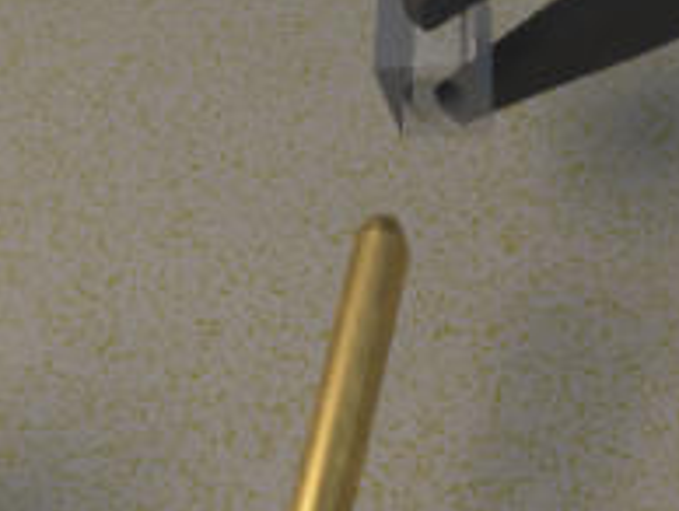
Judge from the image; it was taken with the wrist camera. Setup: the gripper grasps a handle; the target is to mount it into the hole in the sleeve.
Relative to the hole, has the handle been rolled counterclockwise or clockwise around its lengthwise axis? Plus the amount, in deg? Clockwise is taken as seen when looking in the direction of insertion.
2° counterclockwise
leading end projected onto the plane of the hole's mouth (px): (394, 120)
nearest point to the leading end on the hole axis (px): (431, 210)
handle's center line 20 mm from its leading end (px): (361, 337)
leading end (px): (387, 224)
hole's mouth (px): (436, 103)
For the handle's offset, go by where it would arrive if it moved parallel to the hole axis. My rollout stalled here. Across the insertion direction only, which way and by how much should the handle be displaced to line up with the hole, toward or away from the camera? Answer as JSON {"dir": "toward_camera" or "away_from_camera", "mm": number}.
{"dir": "toward_camera", "mm": 6}
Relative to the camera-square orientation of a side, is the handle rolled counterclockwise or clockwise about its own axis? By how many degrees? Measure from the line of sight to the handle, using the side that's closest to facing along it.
21° counterclockwise
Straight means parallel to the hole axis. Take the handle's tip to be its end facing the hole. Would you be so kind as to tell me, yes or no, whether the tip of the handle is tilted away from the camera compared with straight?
No
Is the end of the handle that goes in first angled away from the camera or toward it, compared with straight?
toward
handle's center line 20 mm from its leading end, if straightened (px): (379, 338)
